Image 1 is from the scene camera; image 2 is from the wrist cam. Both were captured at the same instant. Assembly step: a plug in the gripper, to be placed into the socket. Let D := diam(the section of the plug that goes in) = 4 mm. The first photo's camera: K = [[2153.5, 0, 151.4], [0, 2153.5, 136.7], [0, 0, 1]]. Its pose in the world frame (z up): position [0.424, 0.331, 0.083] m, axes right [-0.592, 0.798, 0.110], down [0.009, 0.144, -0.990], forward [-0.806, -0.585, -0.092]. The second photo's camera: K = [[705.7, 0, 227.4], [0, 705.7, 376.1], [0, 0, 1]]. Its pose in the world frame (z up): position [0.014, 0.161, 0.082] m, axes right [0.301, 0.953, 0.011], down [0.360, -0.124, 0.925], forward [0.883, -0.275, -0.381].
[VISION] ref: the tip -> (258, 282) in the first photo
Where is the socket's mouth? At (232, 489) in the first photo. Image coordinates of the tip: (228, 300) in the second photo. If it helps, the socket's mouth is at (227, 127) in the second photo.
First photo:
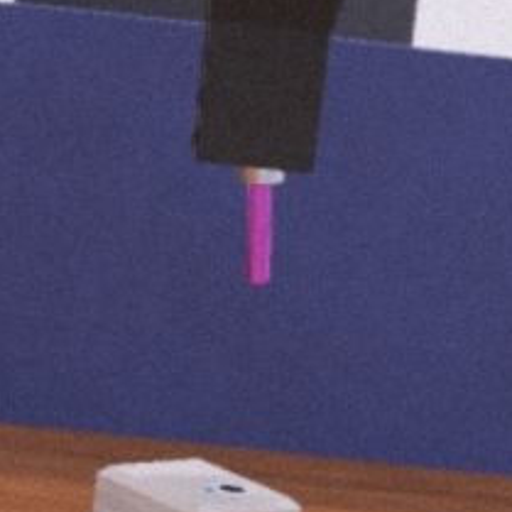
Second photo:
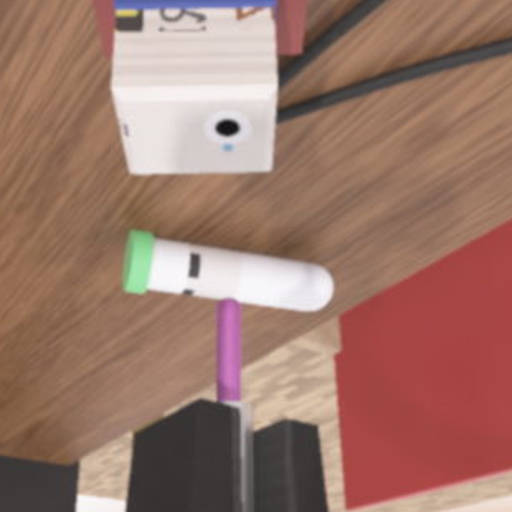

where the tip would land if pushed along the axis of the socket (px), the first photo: (233, 488)
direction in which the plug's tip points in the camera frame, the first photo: [-0.01, 0.99, 0.15]
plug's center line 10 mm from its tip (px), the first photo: (258, 225)
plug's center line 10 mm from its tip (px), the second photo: (228, 358)

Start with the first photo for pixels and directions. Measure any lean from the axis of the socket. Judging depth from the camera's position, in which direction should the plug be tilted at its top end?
Away from the camera's position

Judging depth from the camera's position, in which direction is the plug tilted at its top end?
Toward the camera's position
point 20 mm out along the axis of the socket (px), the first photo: (245, 376)
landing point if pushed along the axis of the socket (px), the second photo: (226, 125)

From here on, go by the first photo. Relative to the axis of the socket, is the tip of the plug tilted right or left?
right

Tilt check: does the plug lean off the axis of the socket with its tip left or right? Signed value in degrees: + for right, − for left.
6

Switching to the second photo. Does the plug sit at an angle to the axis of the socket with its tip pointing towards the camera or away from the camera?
towards

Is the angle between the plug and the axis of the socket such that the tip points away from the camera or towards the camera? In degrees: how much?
7° towards
